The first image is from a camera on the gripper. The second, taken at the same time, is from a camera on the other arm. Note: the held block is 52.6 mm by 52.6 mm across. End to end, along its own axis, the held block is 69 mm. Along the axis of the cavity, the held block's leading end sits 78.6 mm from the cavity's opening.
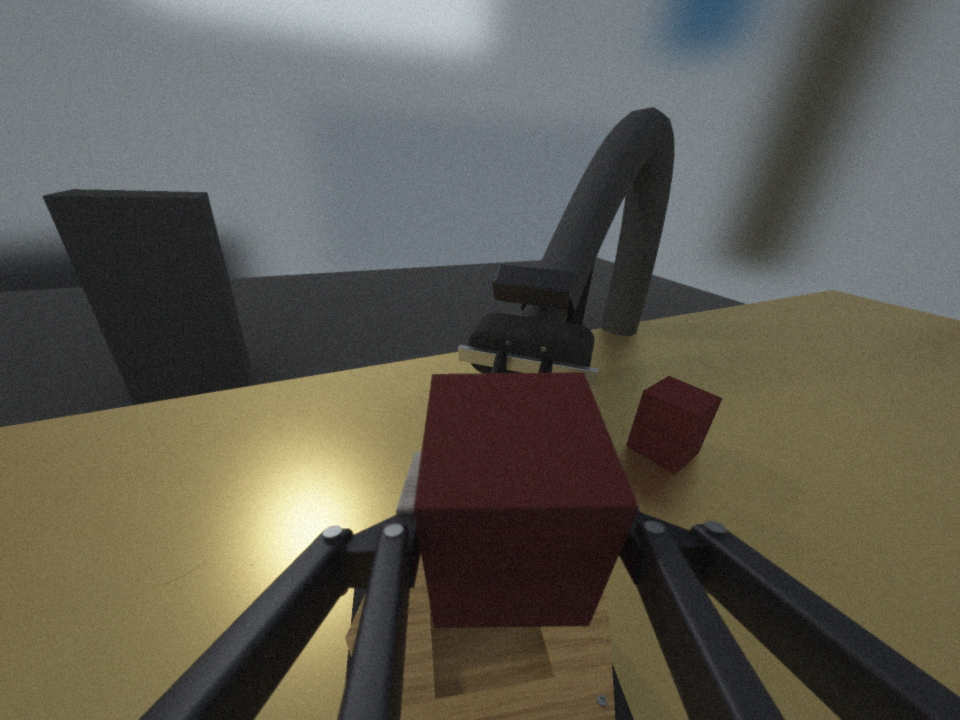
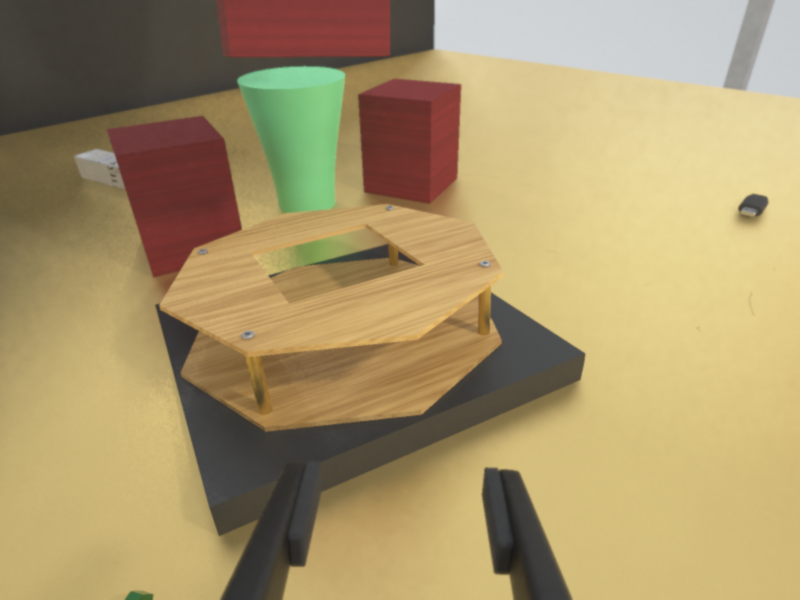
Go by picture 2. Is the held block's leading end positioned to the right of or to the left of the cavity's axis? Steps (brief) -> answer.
Leading end at (300, 55), cavity at (333, 258)
Gap along the axis ≈ 78.6 mm
Pushed straight in, it lands at (327, 251)
Its miss has a component of 4.9 px left
Scale that way ≈ 2.32 px/mm
Offset = 4.9 / 2.32 = 2.1 mm
Answer: Left
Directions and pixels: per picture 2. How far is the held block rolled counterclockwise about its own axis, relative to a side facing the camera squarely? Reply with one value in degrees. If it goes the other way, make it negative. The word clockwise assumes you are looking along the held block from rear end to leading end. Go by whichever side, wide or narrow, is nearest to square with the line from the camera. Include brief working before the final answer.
Across its leading end, its midline runs from (226, 56) to (369, 55)
Square to the camera, that would run from (227, 56) to (371, 55)
So it's rolled about 9° counterclockwise
Answer: 9
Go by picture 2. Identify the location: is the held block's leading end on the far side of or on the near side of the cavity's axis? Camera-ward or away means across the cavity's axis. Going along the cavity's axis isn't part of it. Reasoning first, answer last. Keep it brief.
Picture 2: leading end at (300, 55), cavity at (333, 258)
Picture 1: leading end at (505, 551), cavity at (485, 620)
Let g be the gap along the axis, d the offset away from picture 2's camera, and s the offset to the right in picture 2
s ≈ -2.1 mm
In picture 2 it looks 75.3 mm out along the axis: 0.92 g + 0.4 d = 75.3
In picture 1 it looks 24.0 mm out along the axis: 0.4 g - 0.91 d - 0.07 s = 24.0
Solving: g = 78.3 mm, d = 8.2 mm
Answer: Far side
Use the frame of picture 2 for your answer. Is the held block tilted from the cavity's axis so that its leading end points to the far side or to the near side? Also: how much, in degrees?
Near side, 3 degrees
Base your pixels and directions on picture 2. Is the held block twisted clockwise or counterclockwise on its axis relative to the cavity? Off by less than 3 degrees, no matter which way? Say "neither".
Clockwise
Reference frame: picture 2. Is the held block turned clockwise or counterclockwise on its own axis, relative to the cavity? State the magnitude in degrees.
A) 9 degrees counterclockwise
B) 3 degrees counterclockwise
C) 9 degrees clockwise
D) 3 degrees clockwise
C
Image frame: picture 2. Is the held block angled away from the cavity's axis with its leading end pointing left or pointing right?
Left
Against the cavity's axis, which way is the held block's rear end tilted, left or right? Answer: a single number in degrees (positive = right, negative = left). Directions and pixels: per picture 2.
4
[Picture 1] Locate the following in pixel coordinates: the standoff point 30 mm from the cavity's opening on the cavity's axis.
(490, 591)
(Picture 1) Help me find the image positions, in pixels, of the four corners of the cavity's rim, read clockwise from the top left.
(427, 572), (523, 560), (555, 677), (435, 698)
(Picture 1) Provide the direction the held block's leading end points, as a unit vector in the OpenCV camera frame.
[0.01, 0.81, 0.59]
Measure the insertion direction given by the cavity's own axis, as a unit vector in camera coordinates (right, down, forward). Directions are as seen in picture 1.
[-0.07, 0.83, 0.55]
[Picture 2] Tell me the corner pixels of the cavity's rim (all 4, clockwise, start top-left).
(250, 251), (366, 223), (425, 264), (289, 303)
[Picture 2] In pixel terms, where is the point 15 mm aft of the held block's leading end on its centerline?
(297, 9)
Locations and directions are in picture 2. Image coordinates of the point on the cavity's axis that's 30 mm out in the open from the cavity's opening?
(324, 189)
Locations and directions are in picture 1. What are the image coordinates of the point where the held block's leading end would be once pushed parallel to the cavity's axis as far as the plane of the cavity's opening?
(487, 638)
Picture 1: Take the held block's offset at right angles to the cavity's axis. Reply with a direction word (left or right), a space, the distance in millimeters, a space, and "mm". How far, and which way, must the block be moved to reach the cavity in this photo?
left 2.8 mm
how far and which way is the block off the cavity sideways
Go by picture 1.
2.8 mm right
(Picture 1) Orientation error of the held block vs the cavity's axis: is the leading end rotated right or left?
Right
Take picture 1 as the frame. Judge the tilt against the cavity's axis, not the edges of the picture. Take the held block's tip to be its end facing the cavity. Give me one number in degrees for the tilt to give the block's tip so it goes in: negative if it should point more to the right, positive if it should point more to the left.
+4°
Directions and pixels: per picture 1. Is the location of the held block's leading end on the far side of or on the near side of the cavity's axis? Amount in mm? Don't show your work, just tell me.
Near side, 8.0 mm
